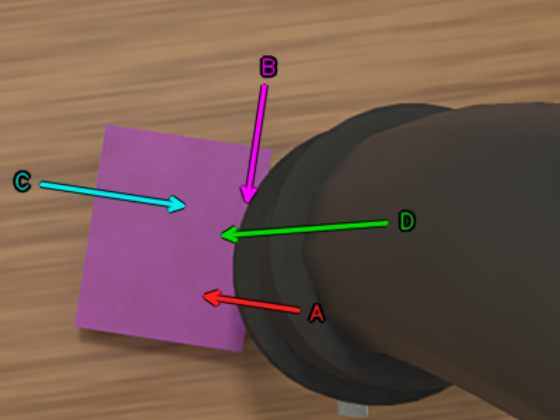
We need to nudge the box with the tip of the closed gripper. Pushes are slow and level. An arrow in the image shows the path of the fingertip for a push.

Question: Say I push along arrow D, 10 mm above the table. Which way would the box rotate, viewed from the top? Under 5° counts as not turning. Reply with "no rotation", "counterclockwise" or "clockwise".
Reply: no rotation
